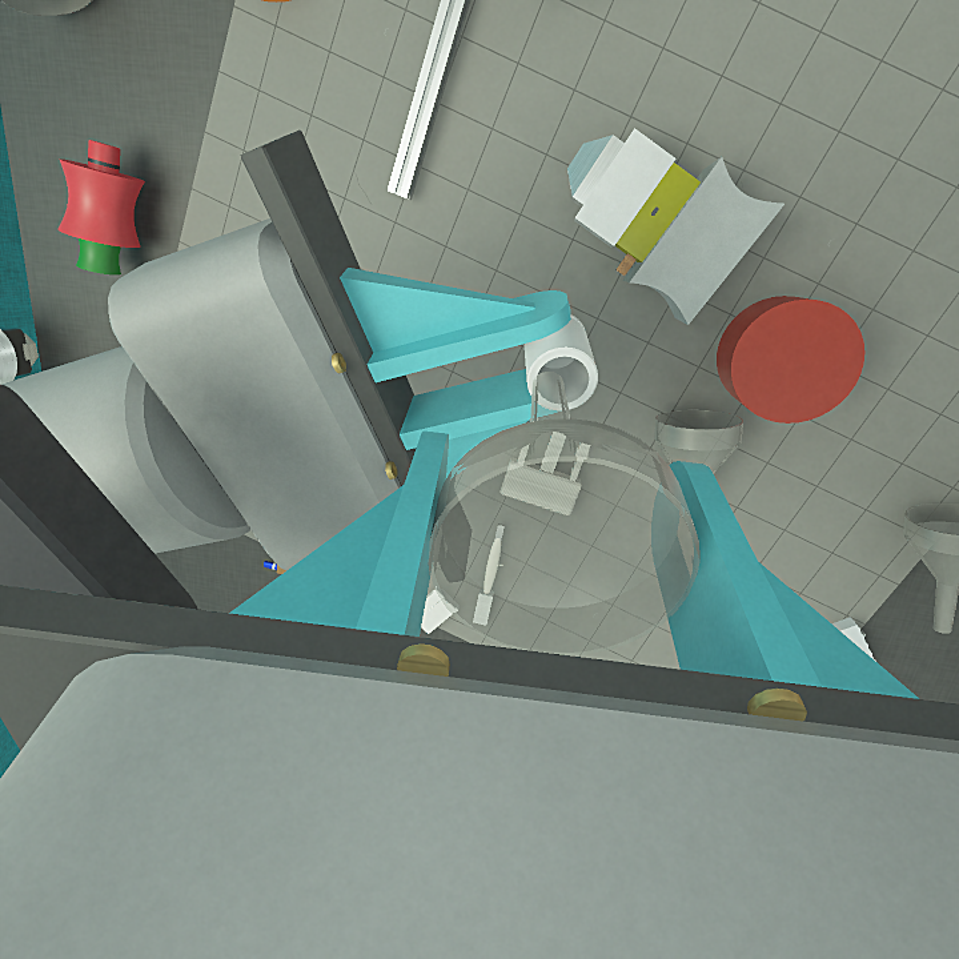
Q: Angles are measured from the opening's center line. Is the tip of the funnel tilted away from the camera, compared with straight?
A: Yes
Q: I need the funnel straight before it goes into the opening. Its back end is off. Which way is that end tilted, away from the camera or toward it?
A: Toward the camera.
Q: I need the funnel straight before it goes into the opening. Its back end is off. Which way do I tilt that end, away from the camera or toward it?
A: Away from the camera.
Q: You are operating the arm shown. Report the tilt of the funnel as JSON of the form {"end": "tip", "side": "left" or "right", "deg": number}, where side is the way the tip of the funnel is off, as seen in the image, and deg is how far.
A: {"end": "tip", "side": "right", "deg": 2}
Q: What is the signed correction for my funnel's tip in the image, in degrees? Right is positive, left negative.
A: -2°
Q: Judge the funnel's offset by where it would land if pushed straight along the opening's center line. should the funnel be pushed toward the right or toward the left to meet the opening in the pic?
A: toward the right
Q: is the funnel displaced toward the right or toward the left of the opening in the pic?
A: toward the left
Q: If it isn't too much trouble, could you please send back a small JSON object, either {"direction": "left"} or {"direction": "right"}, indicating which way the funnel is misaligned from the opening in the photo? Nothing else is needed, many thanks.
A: {"direction": "left"}
